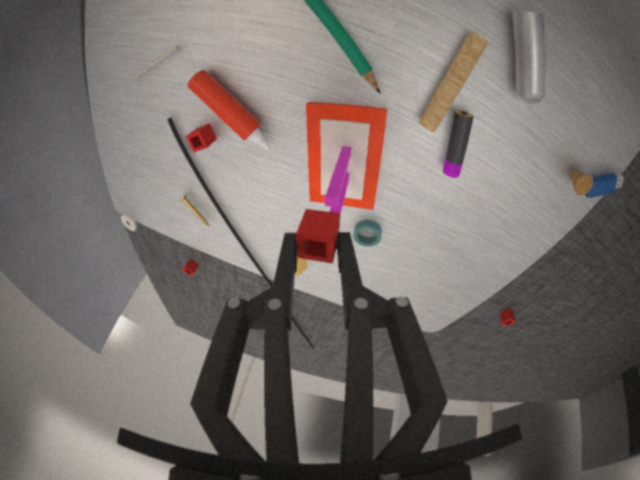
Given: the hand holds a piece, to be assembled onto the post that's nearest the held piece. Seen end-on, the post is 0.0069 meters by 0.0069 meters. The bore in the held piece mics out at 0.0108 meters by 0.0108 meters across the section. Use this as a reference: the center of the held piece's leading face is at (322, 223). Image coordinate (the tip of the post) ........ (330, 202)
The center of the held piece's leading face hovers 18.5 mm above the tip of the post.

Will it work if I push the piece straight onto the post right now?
Yes. It's lined up and straight, so guide it straight on.
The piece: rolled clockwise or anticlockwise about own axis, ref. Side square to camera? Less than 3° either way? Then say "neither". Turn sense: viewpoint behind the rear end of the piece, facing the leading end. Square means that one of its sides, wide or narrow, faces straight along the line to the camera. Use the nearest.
Anticlockwise
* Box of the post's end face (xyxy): [325, 197, 336, 207]
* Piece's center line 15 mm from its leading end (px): (316, 244)
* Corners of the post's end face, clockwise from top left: (325, 197), (336, 199), (335, 207), (325, 206)
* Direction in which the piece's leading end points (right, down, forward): [0.21, -0.70, 0.68]
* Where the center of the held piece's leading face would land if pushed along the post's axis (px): (329, 201)
